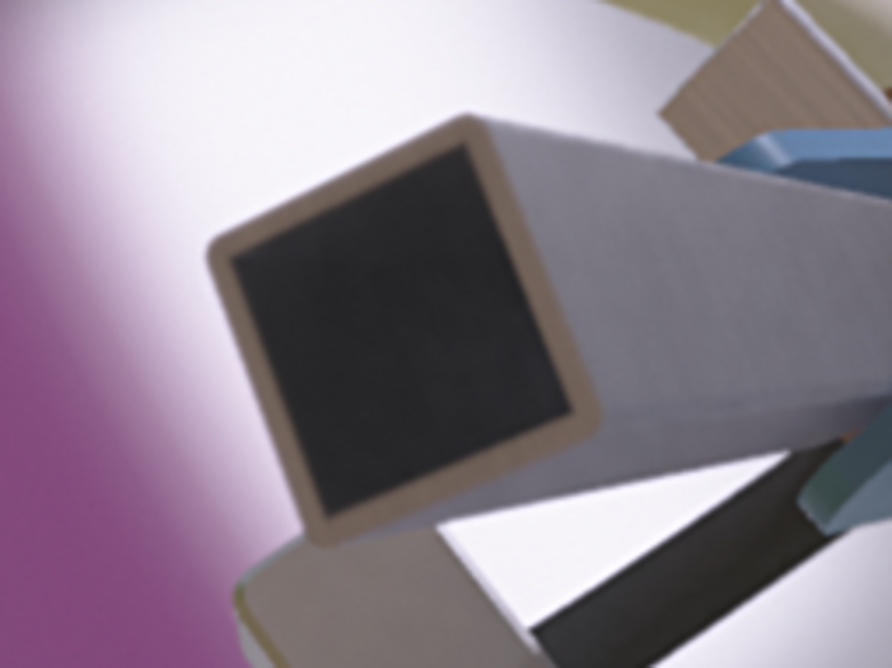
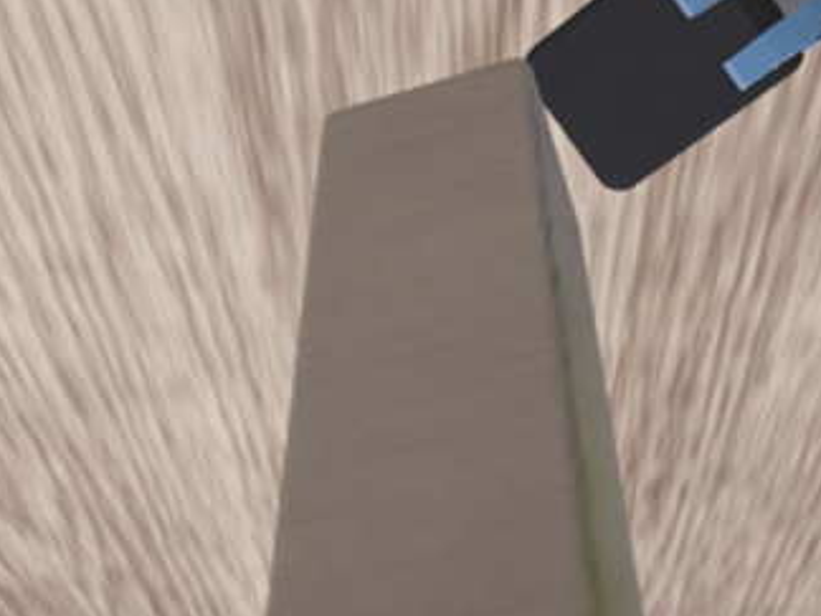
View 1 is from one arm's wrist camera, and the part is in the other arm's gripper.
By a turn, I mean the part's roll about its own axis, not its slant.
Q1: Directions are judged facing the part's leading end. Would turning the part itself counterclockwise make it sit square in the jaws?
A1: yes
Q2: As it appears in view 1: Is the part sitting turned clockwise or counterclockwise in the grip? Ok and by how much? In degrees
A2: clockwise, 19°
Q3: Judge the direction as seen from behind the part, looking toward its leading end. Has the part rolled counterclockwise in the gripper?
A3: yes
